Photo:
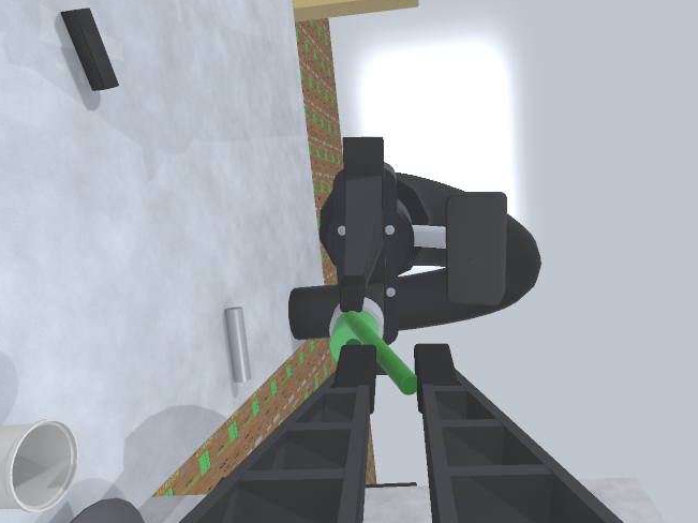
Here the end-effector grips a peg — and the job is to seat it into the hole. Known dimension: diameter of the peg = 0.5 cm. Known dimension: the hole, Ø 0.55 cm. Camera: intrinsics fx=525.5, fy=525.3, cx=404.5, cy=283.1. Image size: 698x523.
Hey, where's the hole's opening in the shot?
(353, 346)
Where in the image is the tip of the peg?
(351, 318)
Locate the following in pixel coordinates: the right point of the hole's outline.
(361, 348)
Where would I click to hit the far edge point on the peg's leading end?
(349, 325)
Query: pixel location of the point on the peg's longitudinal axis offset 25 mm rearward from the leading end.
(375, 345)
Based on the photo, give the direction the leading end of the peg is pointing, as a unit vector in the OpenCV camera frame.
[-0.36, -0.24, 0.90]
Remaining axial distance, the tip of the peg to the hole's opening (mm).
1.5 mm
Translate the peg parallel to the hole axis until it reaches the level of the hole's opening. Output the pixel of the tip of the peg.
(351, 316)
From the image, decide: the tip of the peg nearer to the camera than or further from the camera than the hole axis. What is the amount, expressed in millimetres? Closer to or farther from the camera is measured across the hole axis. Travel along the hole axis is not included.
10.1 mm nearer
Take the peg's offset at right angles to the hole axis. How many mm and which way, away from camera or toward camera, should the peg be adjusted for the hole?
10.1 mm away from the camera.
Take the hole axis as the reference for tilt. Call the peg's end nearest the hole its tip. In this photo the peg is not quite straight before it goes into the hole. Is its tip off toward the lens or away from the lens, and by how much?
Away from the lens, 5°
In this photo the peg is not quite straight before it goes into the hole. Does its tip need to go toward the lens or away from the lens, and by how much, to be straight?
Toward the lens, 5°
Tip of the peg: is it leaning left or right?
Left.
